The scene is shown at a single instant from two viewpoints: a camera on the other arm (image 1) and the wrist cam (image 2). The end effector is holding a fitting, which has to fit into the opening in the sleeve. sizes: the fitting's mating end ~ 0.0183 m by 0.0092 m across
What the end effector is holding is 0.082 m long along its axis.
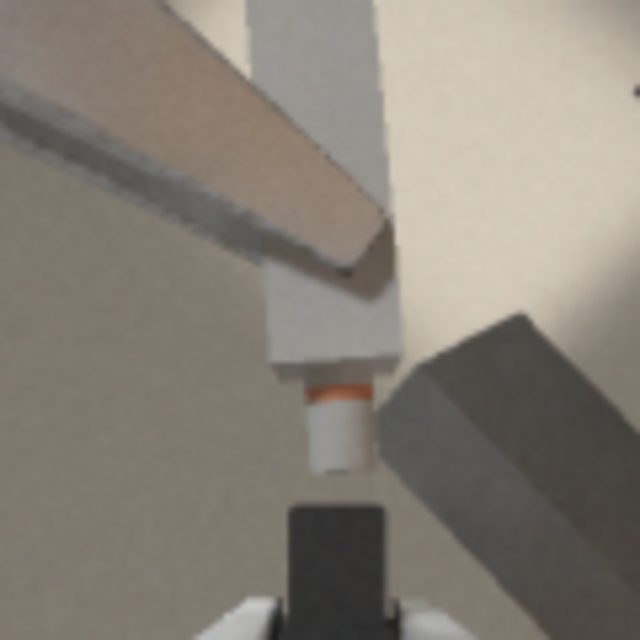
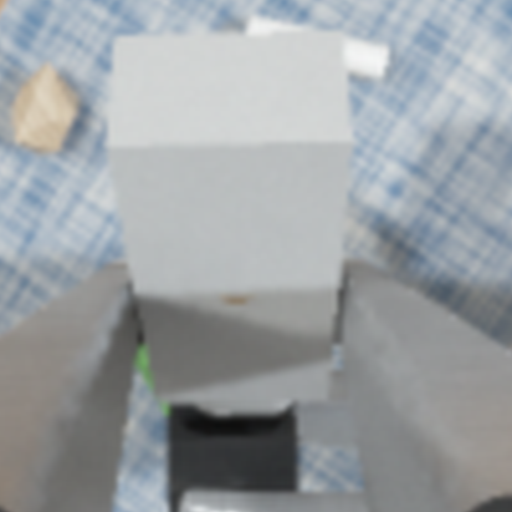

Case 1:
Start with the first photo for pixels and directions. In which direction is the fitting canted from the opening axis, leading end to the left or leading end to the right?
Right

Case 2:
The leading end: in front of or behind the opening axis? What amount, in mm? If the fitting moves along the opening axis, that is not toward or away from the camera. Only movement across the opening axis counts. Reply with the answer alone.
In front, 2 mm

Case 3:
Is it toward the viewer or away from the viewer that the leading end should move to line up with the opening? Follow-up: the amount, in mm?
Away, 2 mm

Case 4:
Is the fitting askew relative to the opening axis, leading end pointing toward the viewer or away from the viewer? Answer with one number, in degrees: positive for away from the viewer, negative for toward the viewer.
-1

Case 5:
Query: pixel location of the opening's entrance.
[337, 505]

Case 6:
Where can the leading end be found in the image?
[345, 472]

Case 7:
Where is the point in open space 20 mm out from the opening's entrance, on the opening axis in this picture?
[337, 362]

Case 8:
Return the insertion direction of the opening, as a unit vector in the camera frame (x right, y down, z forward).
[0.00, 1.00, 0.10]

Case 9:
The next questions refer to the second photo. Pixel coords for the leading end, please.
[243, 391]

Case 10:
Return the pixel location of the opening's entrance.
[231, 409]

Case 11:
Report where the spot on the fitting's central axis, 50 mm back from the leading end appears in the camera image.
[235, 235]

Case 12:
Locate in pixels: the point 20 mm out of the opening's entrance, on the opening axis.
[230, 350]

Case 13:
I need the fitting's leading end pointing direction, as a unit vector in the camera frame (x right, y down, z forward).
[0.02, 0.54, 0.84]

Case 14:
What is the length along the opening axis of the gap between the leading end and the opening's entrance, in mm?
5 mm

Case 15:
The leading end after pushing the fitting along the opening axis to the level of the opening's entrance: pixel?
[243, 404]

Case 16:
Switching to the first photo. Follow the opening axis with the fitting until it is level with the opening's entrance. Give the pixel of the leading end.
[345, 505]

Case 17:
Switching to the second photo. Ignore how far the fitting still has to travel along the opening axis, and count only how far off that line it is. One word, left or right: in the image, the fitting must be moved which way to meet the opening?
left

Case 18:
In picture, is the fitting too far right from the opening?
Yes
